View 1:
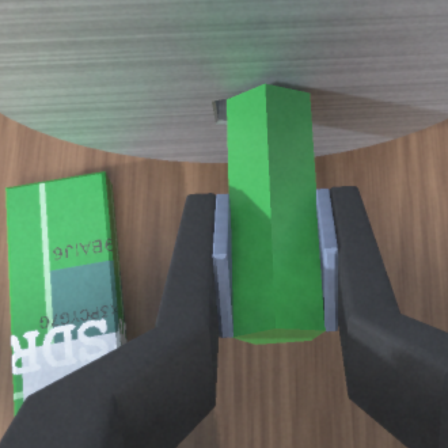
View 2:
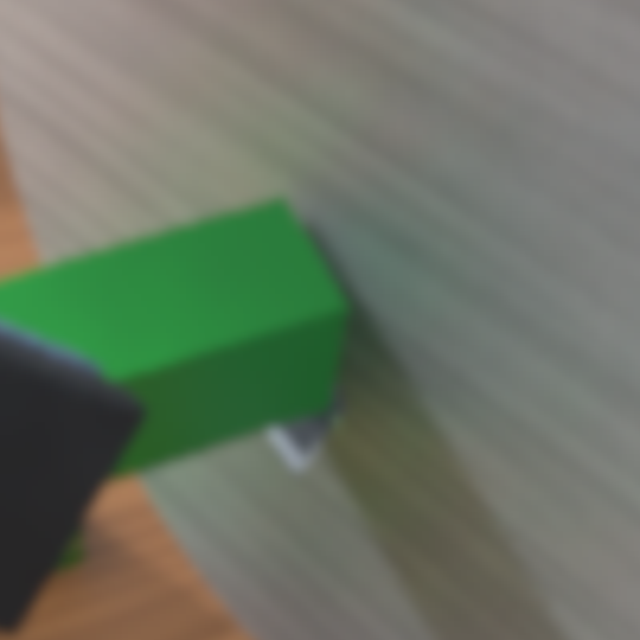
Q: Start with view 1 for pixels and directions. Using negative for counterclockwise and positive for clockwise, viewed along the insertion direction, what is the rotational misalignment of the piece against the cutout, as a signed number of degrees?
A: -23°

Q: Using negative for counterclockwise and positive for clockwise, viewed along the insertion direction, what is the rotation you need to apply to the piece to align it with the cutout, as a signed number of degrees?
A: +23°

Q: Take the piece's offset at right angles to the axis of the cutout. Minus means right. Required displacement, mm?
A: 2.7 mm

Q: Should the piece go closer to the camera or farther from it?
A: Farther

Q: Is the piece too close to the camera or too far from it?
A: Too close

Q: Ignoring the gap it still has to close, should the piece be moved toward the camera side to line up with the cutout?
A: No
